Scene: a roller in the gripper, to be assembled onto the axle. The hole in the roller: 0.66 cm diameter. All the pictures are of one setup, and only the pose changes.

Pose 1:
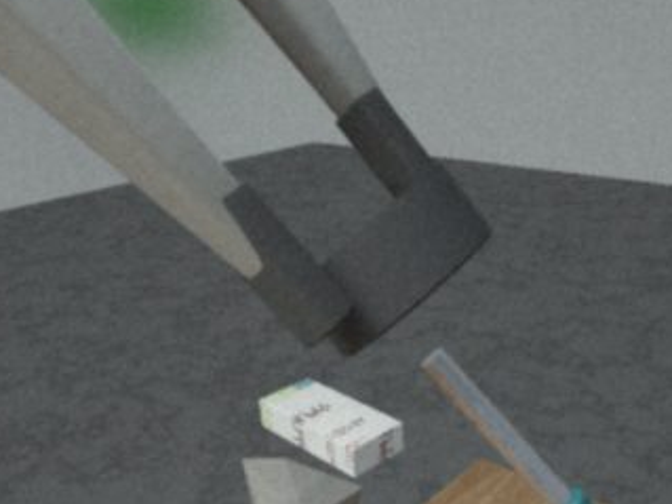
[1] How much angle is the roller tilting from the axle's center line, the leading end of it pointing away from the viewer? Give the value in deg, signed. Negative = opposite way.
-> -3.1
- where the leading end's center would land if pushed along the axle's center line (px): (457, 340)

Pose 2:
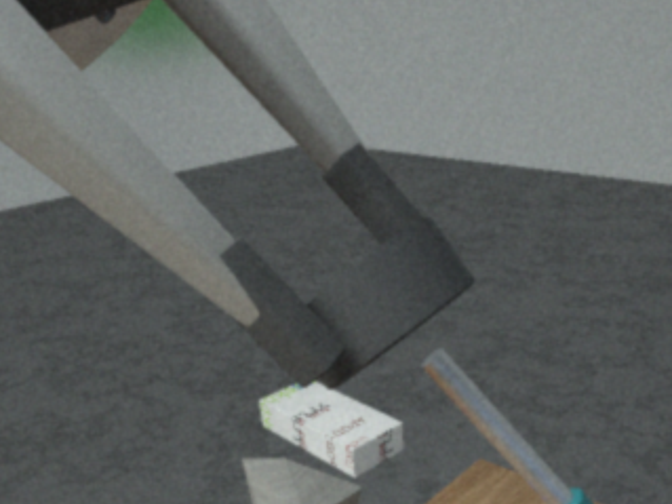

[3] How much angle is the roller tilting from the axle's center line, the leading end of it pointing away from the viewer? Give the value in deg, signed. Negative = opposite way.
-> -7.6
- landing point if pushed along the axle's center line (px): (424, 361)

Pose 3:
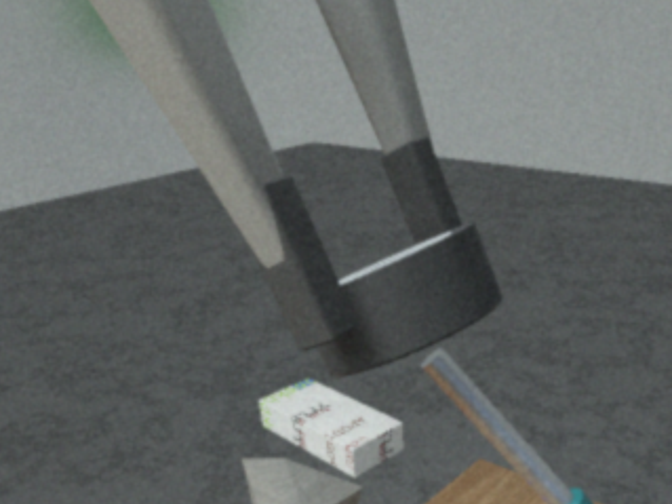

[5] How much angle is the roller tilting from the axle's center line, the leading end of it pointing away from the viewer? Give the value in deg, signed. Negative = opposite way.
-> -0.8
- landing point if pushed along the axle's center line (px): (435, 358)

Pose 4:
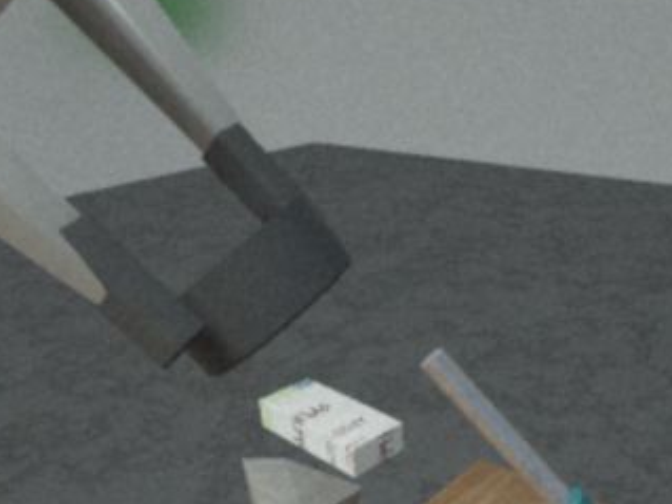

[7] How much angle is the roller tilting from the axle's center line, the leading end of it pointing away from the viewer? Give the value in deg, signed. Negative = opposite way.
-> 3.7
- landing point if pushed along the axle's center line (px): (371, 410)

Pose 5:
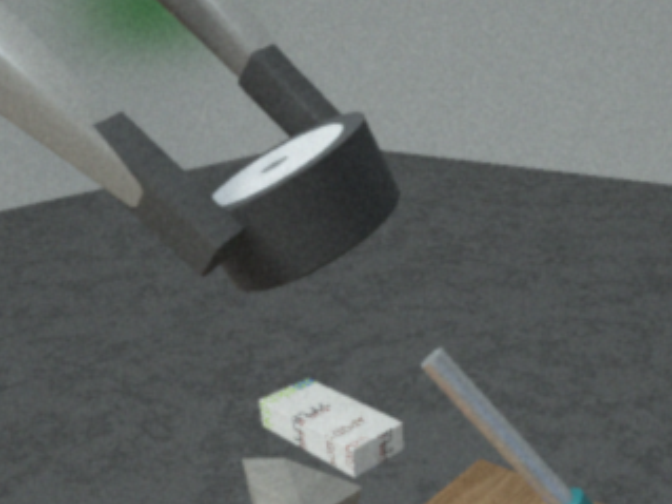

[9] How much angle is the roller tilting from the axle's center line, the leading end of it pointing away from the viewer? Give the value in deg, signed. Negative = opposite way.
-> 16.8
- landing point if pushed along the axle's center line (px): (426, 358)
